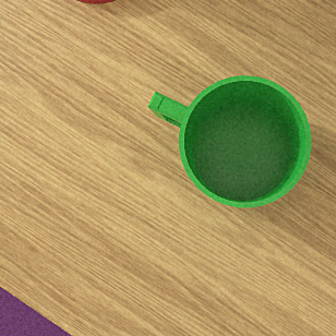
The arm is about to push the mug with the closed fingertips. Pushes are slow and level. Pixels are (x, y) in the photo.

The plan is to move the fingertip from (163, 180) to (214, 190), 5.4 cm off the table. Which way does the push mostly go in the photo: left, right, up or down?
right

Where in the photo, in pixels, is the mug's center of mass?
(236, 144)

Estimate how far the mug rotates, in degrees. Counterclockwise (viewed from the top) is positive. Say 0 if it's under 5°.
24
